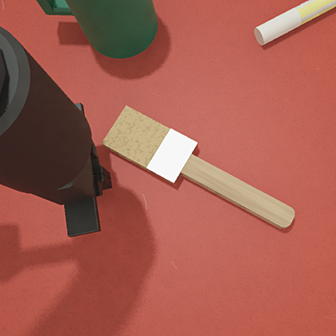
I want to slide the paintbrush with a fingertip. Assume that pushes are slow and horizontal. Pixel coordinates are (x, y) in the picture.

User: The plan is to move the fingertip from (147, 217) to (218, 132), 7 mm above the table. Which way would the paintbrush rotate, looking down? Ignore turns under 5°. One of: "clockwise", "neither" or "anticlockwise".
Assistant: anticlockwise
